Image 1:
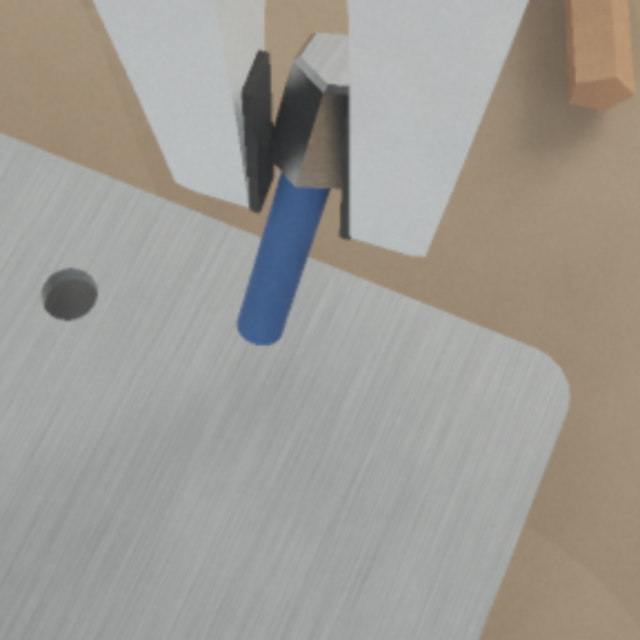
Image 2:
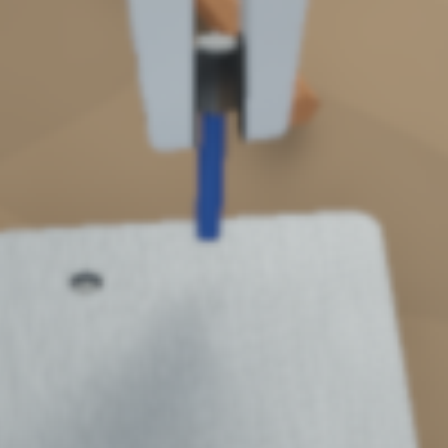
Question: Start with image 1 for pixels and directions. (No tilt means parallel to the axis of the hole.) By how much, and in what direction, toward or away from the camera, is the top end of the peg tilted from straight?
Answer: 14° away from the camera

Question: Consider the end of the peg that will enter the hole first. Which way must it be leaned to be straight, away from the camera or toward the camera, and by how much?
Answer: Away from the camera, 14°

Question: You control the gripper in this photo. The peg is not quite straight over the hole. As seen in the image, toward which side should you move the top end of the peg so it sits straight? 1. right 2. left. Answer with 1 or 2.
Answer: 2

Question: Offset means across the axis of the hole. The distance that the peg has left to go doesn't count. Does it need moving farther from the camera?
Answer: Yes.

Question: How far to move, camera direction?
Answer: 11.0 mm away from the camera.

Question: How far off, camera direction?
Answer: 11.0 mm too close to the camera.

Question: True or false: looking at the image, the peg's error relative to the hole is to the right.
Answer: True

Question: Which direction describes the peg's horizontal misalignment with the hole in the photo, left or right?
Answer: Right
